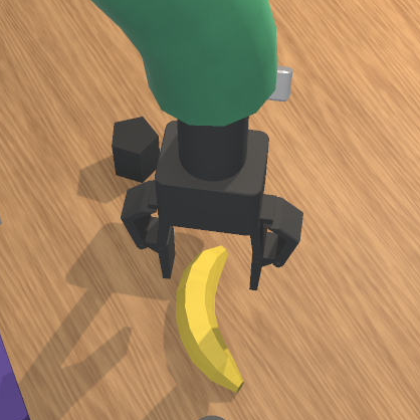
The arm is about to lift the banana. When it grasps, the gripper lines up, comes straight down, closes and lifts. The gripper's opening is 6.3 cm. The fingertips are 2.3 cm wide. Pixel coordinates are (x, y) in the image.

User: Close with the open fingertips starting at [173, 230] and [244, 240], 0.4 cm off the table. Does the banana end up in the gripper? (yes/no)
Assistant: no
